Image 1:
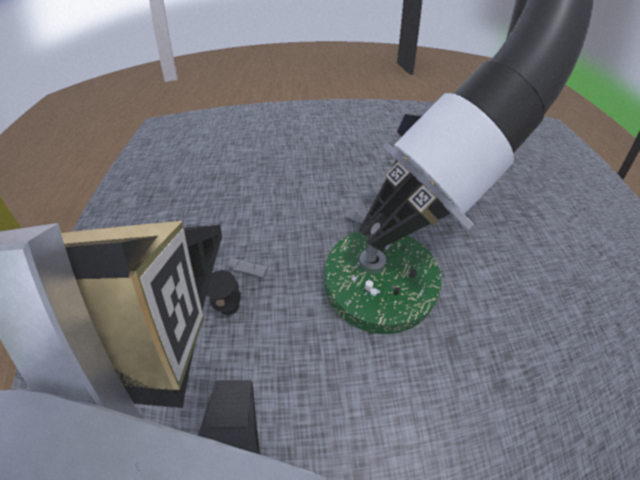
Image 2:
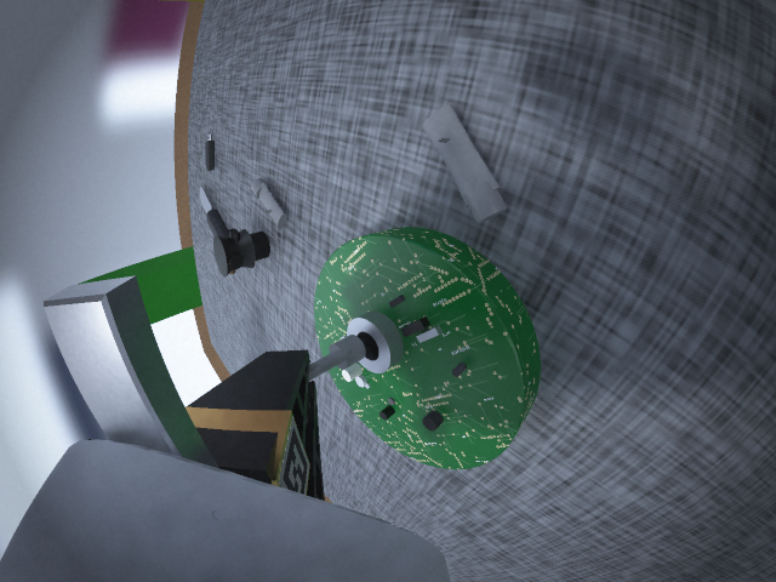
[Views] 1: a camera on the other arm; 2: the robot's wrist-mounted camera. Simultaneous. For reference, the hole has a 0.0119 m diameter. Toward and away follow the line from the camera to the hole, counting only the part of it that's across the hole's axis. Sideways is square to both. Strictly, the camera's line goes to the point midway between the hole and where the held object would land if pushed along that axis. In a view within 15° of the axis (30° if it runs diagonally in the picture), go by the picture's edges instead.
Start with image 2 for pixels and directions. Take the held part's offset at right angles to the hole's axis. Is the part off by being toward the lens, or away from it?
Away from the lens, 2.3 mm.
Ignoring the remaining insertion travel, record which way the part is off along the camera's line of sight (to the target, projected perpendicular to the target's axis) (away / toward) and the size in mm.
Away, 2.3 mm
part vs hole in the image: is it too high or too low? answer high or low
high
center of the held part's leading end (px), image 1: (370, 257)
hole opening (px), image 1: (372, 258)
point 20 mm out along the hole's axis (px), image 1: (375, 244)
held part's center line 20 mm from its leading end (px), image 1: (372, 243)
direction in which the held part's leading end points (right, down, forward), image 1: [0.01, 0.66, 0.75]
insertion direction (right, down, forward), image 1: [0.00, 0.68, 0.73]
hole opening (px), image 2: (367, 346)
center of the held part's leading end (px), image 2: (356, 346)
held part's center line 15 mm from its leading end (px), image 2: (327, 363)
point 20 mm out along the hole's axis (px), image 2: (328, 369)
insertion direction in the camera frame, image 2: [0.65, -0.30, 0.70]
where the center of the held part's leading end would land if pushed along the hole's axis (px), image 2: (362, 343)
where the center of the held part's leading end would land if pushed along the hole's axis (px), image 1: (370, 259)
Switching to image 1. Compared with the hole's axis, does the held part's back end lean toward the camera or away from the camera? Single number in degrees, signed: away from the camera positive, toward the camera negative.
-1.3
